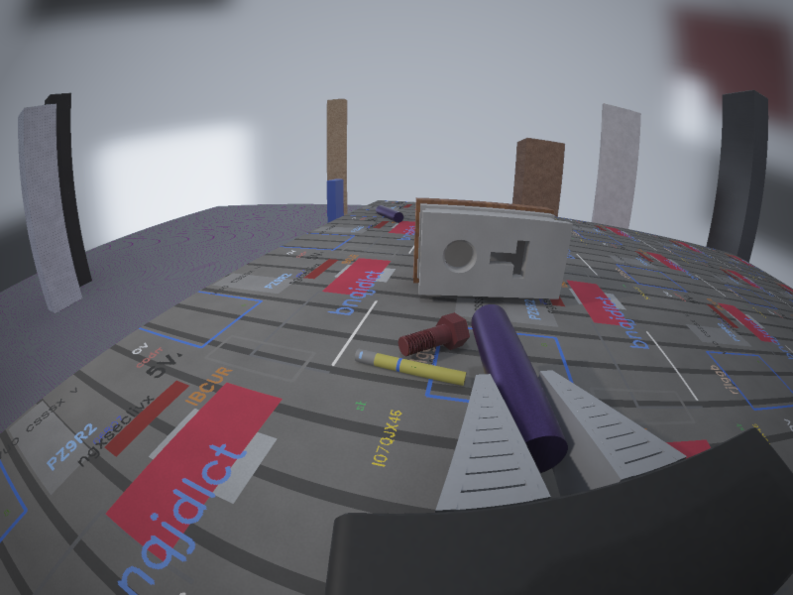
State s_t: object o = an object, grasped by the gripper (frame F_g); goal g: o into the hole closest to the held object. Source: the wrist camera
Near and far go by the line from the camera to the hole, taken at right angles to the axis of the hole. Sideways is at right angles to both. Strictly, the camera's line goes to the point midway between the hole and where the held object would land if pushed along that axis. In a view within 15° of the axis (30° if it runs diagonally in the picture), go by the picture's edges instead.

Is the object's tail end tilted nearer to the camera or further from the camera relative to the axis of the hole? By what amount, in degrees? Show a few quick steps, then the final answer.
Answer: Leading end at [489, 321]
50 mm back along its center line: [519, 402]
If it were straight, that would be at [525, 403]
The difference has a component of 2.7 px nearer to the camera
At about 2.31 px/mm, that's 2.7 / 2.31 = 1.2 mm
Its tail end leans asin(1.2 / 50) = 1° that way, so its leading end points further from the camera
Final answer: Nearer, 1°
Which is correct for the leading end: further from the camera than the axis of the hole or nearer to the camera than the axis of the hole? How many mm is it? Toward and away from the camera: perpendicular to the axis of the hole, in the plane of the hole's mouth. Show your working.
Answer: Leading end at [489, 321], hole at [459, 256]
Gap along the axis ≈ 76.2 mm
Pushed straight in, it lands at [461, 263]
Its miss has a component of 6.6 px further from the camera
Scale that way ≈ 1.52 px/mm
Offset = 6.6 / 1.52 = 4.3 mm
Final answer: Further, 4.3 mm
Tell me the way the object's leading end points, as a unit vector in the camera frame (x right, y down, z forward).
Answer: [0.06, -0.40, 0.91]
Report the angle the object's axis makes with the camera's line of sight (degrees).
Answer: 30°
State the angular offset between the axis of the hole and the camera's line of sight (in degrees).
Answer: 19°
